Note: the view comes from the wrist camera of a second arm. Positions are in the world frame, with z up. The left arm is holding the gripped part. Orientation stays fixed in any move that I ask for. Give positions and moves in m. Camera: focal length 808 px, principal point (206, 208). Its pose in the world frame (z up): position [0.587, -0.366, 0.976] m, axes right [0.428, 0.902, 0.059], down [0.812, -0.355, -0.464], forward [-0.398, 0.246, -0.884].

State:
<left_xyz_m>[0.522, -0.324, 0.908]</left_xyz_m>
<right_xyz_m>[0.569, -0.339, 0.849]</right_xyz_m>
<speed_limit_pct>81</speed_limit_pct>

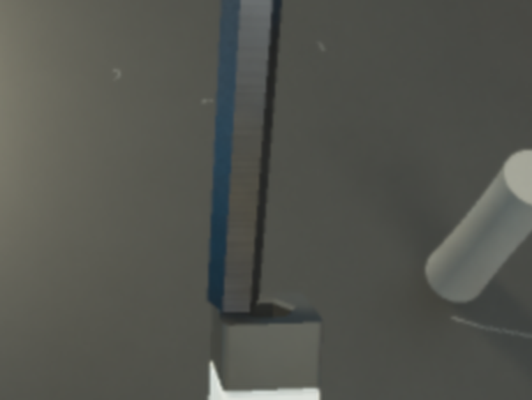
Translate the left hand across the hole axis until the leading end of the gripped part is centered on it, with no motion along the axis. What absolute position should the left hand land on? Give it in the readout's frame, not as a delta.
[0.523, -0.318, 0.906]
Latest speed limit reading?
81%
